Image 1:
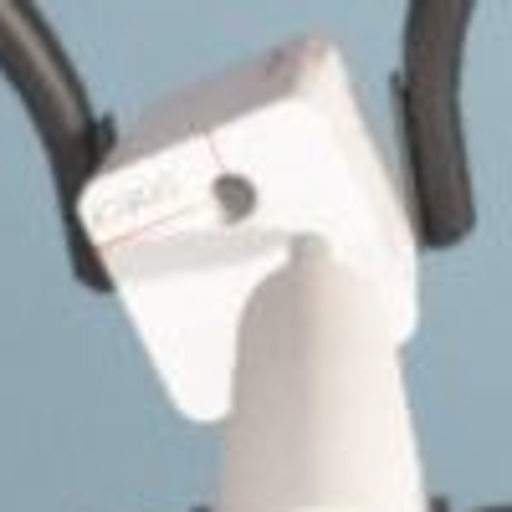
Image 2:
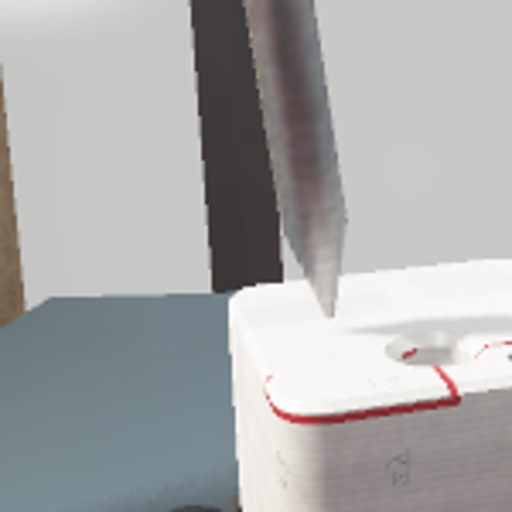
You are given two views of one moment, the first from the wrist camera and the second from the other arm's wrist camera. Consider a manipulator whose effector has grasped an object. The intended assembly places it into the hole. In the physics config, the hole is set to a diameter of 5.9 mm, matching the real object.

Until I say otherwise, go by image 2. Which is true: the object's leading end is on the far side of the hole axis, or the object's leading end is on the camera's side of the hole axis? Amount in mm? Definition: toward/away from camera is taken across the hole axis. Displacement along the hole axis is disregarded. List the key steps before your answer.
Image 2: leading end at [329, 316], hole at [434, 348]
Image 1: leading end at [308, 235], hole at [228, 201]
Let g be the gap along the axis, d the offset away from image 2's camera, and s the offset to the right in image 2
s ≈ -8.0 mm
In image 2 it looks 2.7 mm out along the axis: 0.94 g + 0.34 d + 0.02 s = 2.7
In image 1 it looks 0.4 mm out along the axis: 0.34 g + 0.81 d + 0.48 s = 0.4
Solving: g = 1.4 mm, d = 4.7 mm
=> Far side, 4.7 mm
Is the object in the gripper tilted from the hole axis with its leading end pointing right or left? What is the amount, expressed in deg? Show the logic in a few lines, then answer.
Leading end at [329, 316]
20 mm back along its center line: [289, 67]
If it were straight, that would be at [318, 62]
The difference has a component of 27.2 px left
At about 13.45 px/mm, that's 27.2 / 13.45 = 2.0 mm
Its back end leans asin(2.0 / 20) = 6° that way, so its leading end points right
=> Right, 6°
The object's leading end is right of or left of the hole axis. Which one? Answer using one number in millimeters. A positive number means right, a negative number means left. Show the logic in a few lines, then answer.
Leading end at [329, 316], hole at [434, 348]
Gap along the axis ≈ 1.3 mm
Pushed straight in, it lands at [330, 332]
Its miss has a component of 103.7 px left
Scale that way ≈ 13.01 px/mm
Offset = 103.7 / 13.01 = 8.0 mm
=> -8.0
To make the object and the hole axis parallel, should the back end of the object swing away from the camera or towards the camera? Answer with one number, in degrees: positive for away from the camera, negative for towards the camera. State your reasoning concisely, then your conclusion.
If it were straight, the object would be seen about 72° from end-on
It's seen about 68° from end-on
Its back end leans 72 - 68 = 4° towards the camera, so its leading end points away from the camera
=> 4
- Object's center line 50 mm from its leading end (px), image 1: [315, 394]
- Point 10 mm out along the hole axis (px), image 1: [216, 232]
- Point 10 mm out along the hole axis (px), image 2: [431, 219]
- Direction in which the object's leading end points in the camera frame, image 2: [0.13, 0.95, 0.27]
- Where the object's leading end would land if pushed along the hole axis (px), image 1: [309, 231]
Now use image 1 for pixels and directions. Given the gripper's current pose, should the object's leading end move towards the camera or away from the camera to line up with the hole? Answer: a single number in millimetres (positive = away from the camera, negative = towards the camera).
-0.6
